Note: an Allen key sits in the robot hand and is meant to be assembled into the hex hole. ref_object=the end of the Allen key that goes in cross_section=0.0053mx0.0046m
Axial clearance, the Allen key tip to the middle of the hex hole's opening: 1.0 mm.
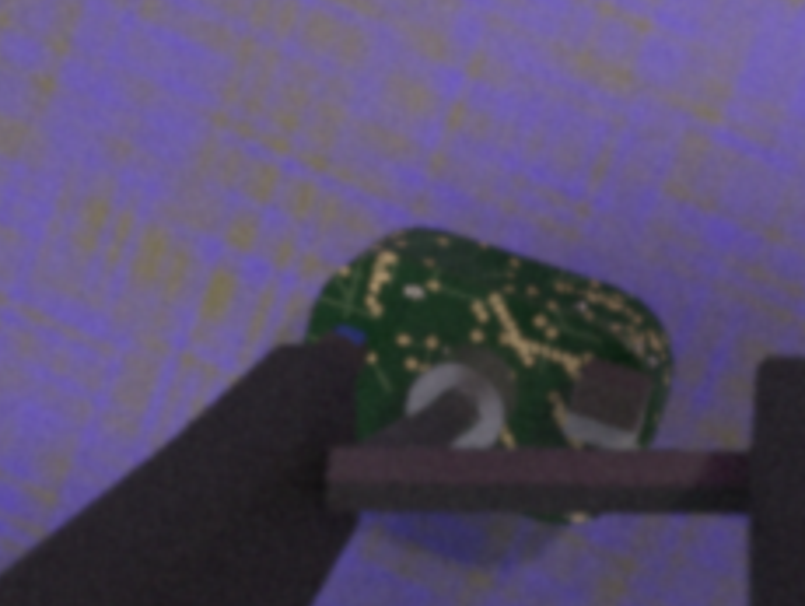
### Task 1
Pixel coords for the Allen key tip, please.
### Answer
(453, 415)

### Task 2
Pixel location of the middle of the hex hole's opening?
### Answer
(455, 411)

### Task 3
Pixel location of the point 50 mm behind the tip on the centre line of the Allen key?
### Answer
(412, 445)

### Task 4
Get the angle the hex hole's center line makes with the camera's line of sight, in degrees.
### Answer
26°

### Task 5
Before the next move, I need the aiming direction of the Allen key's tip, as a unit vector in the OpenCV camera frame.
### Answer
[-0.07, 0.19, 0.98]

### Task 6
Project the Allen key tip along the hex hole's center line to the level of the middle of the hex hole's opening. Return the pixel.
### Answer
(455, 412)

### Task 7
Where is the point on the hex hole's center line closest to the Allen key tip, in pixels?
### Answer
(452, 414)

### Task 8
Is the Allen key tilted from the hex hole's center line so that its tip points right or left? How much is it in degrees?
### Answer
Left, 12°

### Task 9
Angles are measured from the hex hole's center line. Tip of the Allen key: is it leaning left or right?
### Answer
Left.

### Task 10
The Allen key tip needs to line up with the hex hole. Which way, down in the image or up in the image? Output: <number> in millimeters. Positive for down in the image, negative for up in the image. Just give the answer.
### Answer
-0.1

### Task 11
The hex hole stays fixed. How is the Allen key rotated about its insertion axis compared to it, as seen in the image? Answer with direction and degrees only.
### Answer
counterclockwise 16 degrees

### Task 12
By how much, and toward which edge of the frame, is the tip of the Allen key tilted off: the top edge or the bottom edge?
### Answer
18° toward the bottom edge

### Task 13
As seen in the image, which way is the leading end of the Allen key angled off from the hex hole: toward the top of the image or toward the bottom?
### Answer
bottom
